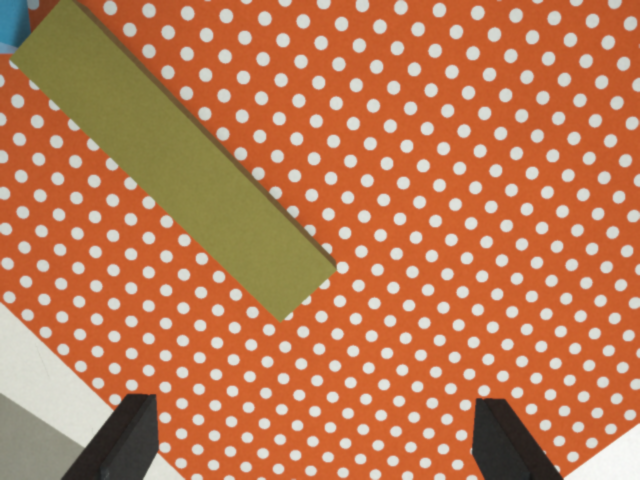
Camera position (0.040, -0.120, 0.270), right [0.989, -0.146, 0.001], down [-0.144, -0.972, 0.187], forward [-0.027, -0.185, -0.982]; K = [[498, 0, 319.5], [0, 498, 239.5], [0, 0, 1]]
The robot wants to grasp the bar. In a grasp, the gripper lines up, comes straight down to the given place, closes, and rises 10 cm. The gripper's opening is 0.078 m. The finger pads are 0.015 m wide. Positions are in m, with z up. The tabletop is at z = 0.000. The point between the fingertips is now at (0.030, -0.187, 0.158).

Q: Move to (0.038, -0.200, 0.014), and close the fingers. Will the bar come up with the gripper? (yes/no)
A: no
